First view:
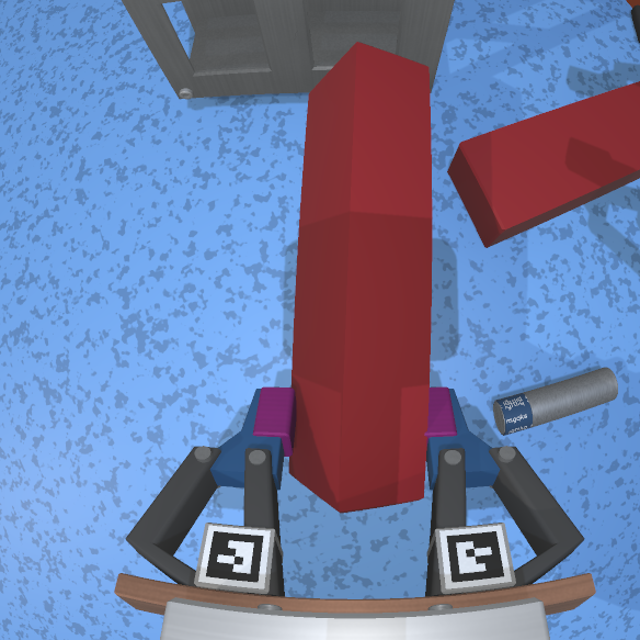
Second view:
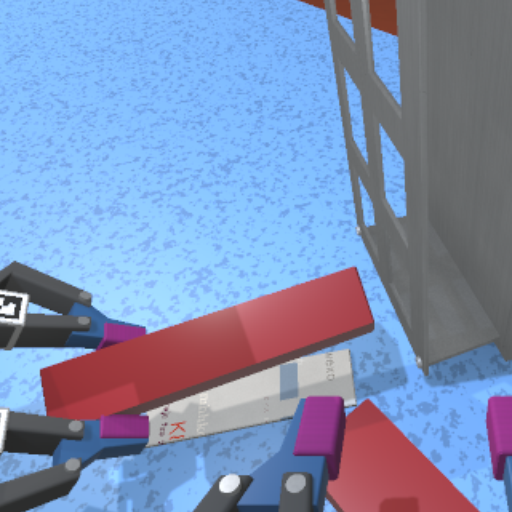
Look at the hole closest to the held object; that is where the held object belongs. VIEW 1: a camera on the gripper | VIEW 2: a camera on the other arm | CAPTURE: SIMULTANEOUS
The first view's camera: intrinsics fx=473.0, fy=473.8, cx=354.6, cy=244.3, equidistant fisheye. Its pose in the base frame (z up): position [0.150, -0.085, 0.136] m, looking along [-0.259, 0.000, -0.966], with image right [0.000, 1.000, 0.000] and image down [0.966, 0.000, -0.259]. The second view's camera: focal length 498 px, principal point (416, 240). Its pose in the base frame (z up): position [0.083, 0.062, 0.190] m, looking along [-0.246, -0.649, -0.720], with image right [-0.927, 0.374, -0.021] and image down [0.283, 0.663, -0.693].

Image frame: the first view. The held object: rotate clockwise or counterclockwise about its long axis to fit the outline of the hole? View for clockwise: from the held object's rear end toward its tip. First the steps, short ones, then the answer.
Across its tip, its midline runs from (332, 68) to (396, 87)
Matched to the hole, that would run from (329, 77) to (401, 79)
So it's rolled about 28° clockwise
Answer: Counterclockwise

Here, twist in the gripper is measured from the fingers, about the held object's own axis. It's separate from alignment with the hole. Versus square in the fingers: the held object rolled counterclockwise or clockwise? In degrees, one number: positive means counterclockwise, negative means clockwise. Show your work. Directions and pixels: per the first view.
Across its tip, its midline runs from (332, 68) to (396, 87)
Square in the fingers, that would run from (329, 77) to (401, 79)
So it's rolled about 28° clockwise
Answer: -28

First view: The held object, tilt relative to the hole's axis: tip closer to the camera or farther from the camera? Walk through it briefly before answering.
If it were straight, the held object would be seen about 55° from end-on
It's seen about 59° from end-on
Its rear end leans 59 - 55 = 4° farther from the camera, so its tip points closer to the camera
Answer: Closer

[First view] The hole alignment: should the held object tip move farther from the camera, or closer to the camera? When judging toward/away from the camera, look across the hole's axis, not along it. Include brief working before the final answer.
The first view: tip at (365, 78), hole at (353, 33)
The second view: tip at (365, 300), hole at (397, 279)
Let g be the gap along the axis, d the offset away from the first view's camera, and s the offset to the right in the first view
s ≈ 3.9 mm
In the first view it looks 15.4 mm out along the axis: 0.76 g + 0.65 d - 0.01 s = 15.4
In the second view it looks 17.5 mm out along the axis: 0.98 g + 0.15 d - 0.12 s = 17.5
Solving: g = 17.9 mm, d = 2.8 mm
Answer: Closer

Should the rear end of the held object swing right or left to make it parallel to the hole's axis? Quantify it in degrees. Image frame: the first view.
Right, 2°
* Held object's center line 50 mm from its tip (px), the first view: (361, 219)
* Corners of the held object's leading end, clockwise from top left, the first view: (358, 41), (425, 65), (371, 107), (312, 91)
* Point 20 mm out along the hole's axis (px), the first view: (353, 78)
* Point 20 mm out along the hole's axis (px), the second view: (358, 292)
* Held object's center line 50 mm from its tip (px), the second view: (261, 336)
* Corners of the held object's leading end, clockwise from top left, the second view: (356, 267), (374, 320), (374, 329), (358, 283)
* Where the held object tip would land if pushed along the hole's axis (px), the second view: (401, 288)
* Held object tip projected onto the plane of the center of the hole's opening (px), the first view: (365, 38)

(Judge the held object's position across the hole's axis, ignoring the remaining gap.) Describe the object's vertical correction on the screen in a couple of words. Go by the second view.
Move it up

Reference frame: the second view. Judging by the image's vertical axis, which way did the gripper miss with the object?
Down

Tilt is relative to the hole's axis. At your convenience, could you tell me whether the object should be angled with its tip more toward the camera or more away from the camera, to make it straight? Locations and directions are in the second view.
Away

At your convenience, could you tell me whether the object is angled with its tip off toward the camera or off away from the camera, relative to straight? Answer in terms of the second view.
Toward
